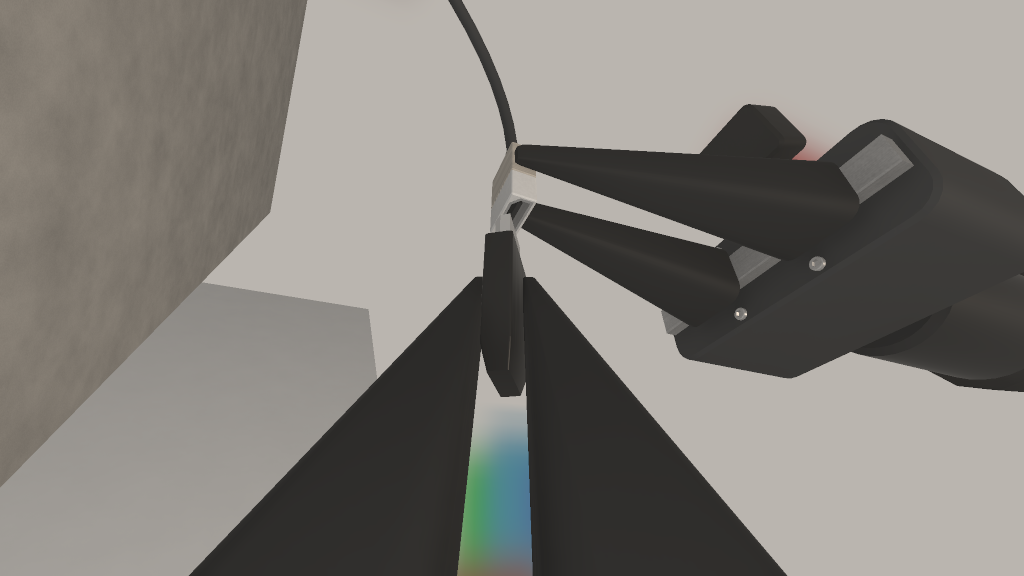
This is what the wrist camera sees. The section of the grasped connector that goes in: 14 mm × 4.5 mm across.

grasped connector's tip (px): (507, 231)
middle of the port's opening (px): (512, 218)
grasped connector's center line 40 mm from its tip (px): (505, 359)
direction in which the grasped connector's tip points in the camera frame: [0.01, -0.80, 0.60]
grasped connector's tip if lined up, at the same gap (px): (512, 234)
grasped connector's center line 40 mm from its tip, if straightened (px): (505, 360)
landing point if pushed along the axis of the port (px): (507, 215)
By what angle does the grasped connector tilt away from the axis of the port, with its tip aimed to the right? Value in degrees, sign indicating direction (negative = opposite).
0
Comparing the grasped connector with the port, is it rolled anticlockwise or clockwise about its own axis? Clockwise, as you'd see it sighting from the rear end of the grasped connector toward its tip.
anticlockwise
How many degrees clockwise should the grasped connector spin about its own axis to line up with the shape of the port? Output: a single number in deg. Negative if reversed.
34
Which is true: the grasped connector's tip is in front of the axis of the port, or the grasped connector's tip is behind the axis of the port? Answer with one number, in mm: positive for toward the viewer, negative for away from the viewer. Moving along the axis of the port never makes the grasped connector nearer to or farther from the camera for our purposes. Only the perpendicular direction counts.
1.1
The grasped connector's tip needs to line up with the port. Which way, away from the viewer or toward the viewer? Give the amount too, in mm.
away, 1.1 mm
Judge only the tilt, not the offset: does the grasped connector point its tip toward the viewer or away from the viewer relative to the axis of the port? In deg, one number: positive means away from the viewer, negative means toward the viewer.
0
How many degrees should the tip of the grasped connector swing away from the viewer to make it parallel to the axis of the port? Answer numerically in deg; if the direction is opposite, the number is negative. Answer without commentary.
0
